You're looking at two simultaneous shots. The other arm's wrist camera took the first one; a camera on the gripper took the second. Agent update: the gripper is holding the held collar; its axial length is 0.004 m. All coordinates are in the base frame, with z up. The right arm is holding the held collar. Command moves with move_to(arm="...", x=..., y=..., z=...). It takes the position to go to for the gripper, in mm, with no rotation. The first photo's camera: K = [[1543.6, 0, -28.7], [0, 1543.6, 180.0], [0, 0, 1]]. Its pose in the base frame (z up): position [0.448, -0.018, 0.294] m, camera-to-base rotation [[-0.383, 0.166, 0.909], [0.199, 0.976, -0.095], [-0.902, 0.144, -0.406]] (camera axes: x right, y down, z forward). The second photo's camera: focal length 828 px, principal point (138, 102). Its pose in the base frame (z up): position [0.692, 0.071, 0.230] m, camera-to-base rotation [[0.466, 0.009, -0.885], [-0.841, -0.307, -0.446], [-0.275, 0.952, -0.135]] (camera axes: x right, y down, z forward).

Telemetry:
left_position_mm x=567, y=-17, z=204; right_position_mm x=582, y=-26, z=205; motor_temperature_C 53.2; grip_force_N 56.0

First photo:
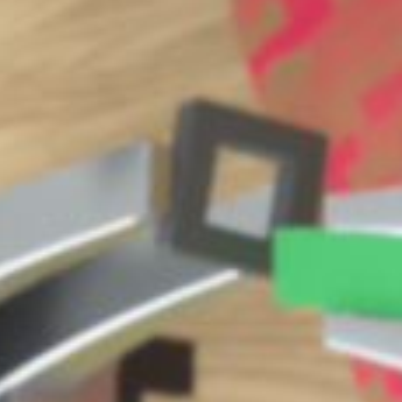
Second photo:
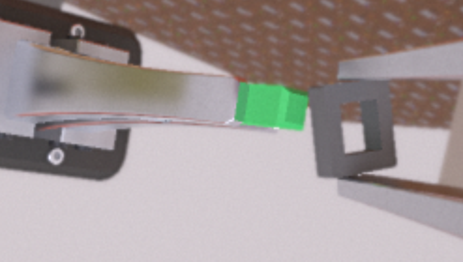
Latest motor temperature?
53.2 C

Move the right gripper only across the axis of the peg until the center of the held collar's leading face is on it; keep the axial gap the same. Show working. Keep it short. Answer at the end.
Now at x=582, y=-26, z=205
Move by x=1, y=7, z=-1
x: 582 + 1 = 583
y: -26 + 7 = -19
z: 205 - 1 = 204
So: move_to(arm="right", x=583, y=-19, z=204)
